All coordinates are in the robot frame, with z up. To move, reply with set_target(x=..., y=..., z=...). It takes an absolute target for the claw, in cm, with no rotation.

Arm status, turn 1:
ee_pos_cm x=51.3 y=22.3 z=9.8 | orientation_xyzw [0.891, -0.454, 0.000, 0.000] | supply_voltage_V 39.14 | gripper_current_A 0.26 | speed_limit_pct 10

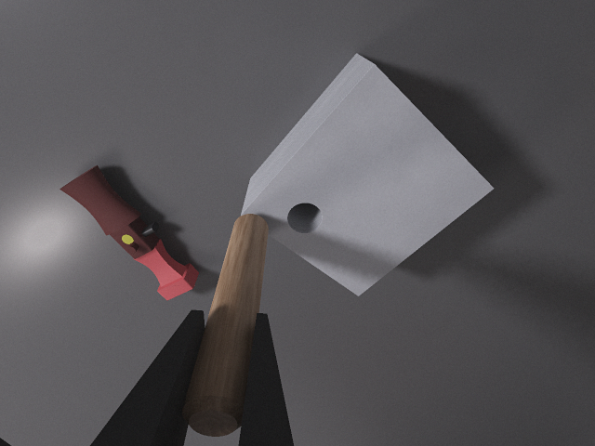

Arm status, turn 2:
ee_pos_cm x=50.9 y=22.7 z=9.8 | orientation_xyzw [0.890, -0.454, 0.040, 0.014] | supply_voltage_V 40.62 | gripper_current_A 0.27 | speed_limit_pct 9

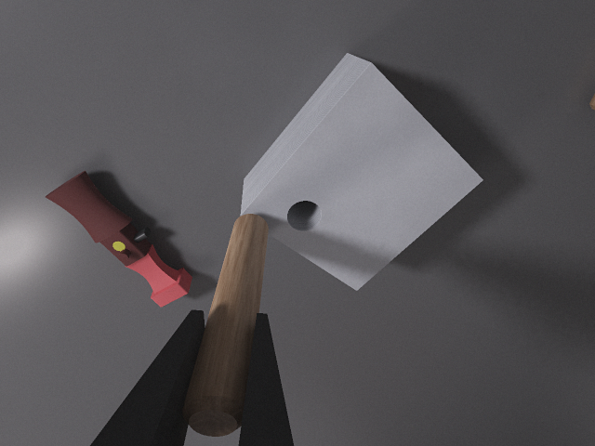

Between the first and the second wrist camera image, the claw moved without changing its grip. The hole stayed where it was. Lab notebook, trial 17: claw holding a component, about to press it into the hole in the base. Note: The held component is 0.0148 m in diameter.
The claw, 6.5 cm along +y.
set_target(x=50.9, y=29.2, z=9.8)
